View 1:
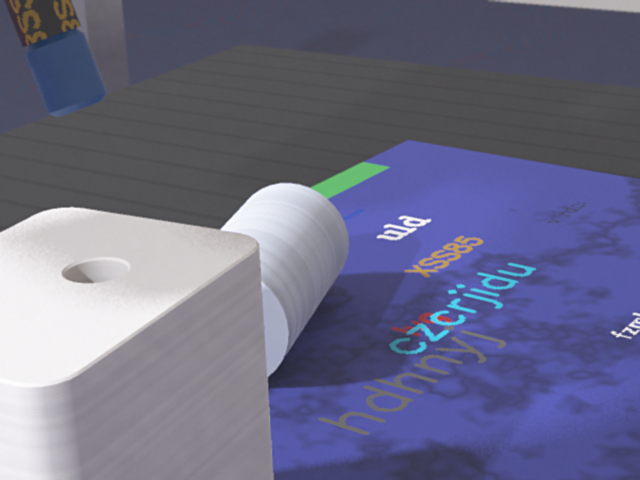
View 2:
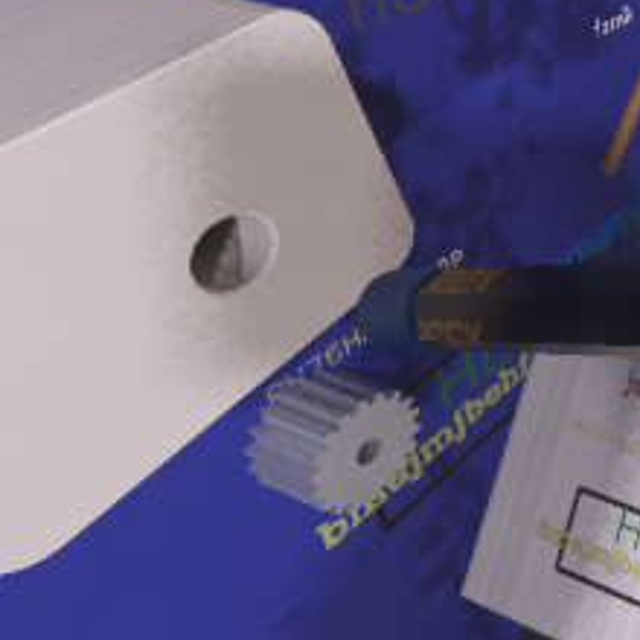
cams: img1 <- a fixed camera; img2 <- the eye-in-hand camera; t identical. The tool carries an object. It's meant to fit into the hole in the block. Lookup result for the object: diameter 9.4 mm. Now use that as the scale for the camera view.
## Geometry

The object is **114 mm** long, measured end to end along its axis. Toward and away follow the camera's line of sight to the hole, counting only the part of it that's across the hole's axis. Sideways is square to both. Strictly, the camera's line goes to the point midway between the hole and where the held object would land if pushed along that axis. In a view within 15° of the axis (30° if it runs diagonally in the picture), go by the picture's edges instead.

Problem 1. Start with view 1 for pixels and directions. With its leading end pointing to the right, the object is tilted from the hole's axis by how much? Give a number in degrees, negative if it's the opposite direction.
15
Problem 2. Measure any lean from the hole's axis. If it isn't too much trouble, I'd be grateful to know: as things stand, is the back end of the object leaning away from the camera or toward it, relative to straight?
Away
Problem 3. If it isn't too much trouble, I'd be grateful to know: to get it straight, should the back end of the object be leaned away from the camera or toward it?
Toward
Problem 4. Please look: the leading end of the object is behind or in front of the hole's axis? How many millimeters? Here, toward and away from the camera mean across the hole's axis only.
0 mm
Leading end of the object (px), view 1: (80, 108)
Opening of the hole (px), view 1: (96, 269)
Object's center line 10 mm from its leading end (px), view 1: (55, 45)
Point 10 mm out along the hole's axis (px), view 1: (89, 210)
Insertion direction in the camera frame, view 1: [0.04, 0.93, 0.36]
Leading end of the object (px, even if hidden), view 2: (392, 309)
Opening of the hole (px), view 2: (235, 253)
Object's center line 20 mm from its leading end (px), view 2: (500, 309)
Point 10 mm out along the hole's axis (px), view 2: (291, 273)
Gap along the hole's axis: 26 mm
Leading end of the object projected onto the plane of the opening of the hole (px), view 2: (237, 254)
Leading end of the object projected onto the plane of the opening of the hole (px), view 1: (97, 269)
